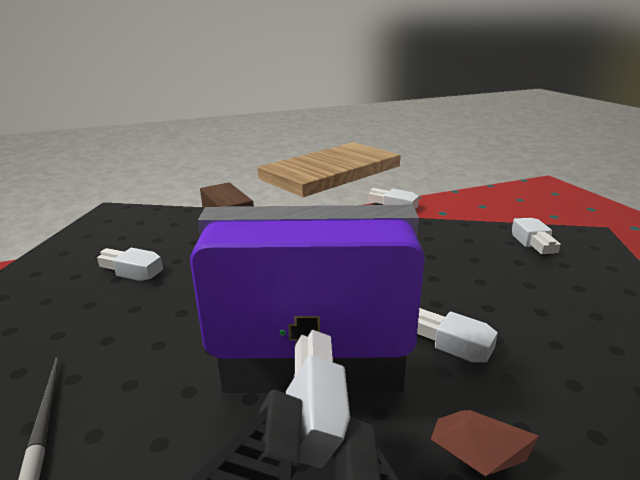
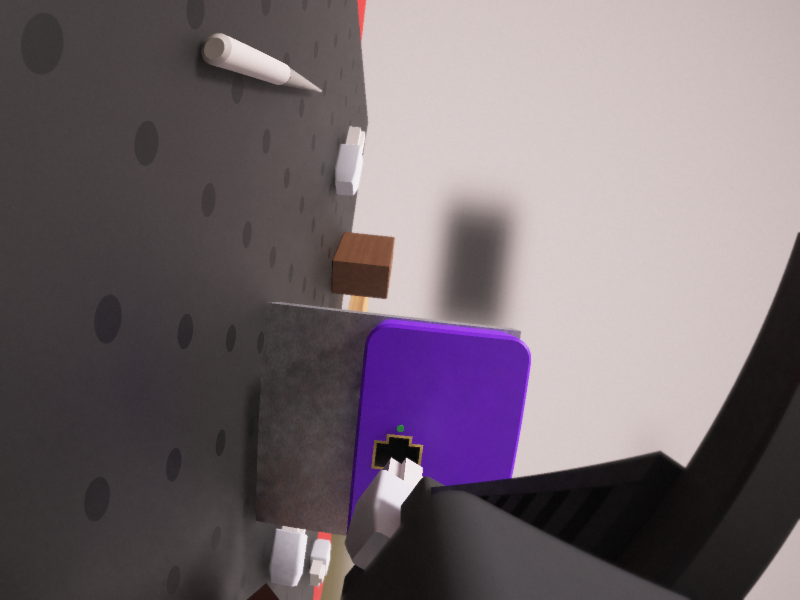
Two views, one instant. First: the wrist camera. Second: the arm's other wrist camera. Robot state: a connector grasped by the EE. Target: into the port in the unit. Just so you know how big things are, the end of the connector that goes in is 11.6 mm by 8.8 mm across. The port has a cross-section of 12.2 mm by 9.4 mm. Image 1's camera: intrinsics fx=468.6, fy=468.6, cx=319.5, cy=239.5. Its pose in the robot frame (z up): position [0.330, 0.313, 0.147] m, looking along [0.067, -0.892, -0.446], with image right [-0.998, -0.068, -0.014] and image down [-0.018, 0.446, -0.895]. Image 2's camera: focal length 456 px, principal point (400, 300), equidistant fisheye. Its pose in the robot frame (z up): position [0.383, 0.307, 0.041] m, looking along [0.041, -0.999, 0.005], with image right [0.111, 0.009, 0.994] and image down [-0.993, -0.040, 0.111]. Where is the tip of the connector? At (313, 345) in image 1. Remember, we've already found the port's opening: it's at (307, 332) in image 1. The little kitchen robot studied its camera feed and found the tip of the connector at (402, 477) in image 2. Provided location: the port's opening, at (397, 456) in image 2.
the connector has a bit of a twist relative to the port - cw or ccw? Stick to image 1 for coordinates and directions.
cw

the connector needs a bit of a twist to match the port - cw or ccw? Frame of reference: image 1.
ccw

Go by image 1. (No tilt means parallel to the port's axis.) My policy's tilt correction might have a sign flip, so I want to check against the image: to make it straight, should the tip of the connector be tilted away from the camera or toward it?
The tip should be tilted away from the camera.

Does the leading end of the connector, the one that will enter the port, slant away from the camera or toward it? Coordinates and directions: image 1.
toward

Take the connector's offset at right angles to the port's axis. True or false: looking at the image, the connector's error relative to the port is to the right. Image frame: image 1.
True

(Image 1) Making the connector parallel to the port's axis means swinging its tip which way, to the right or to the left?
Right

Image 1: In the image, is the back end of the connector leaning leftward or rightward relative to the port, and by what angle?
Rightward, 2°

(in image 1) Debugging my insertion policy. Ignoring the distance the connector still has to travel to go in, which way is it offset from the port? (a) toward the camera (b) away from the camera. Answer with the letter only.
a

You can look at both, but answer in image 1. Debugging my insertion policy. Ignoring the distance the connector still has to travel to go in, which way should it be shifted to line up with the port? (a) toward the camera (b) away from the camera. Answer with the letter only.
b
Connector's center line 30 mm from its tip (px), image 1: (316, 420)
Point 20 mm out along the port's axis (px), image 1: (305, 372)
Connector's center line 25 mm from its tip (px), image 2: (397, 526)
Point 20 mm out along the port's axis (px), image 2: (396, 486)
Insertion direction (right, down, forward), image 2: [0.00, -0.02, 1.00]
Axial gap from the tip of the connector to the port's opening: 9.1 mm
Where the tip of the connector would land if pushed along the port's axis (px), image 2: (402, 465)
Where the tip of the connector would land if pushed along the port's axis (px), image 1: (314, 328)
